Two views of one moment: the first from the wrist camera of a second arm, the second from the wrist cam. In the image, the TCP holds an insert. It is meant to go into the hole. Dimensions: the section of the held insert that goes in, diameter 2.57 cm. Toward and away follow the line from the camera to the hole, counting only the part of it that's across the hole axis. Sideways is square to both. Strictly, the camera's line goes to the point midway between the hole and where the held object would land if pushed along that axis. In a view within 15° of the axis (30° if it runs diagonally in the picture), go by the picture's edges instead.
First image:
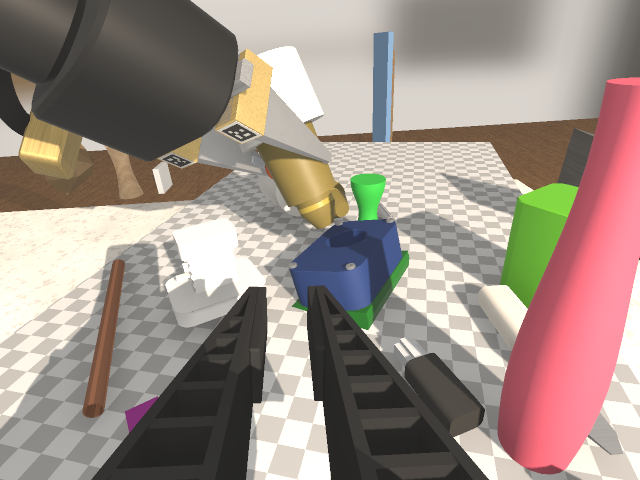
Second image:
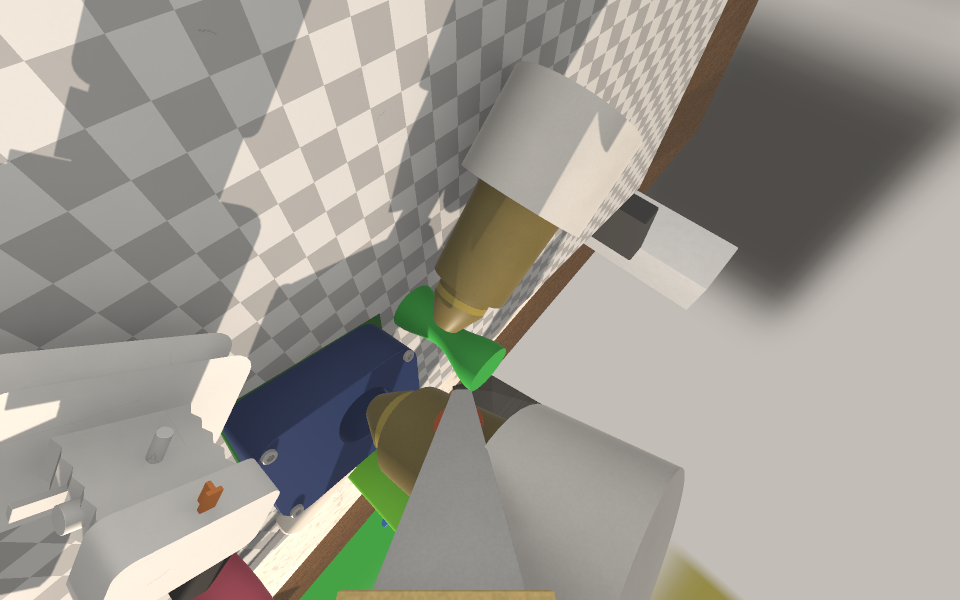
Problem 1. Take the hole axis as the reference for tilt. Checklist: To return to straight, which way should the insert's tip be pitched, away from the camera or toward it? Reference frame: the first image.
The tip should be pitched 6.9° away from the camera.
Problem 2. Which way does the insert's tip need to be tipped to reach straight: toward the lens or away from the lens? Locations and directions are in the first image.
Away from the lens, by 6.9°.
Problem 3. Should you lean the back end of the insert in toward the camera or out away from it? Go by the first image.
toward
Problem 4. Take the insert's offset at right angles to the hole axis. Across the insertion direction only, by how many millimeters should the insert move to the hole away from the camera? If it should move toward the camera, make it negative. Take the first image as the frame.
-7.4 mm
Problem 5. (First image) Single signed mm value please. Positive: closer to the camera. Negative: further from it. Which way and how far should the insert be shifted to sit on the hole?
7.4
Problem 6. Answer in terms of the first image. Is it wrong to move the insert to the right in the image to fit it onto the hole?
No
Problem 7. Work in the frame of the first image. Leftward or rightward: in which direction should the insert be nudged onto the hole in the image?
Rightward
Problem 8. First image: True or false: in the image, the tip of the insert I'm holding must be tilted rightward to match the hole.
False
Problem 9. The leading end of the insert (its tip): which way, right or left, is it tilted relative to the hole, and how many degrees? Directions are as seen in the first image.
Right, 9.7°
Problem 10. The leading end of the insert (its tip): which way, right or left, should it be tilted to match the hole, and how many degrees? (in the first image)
Left, 9.7°
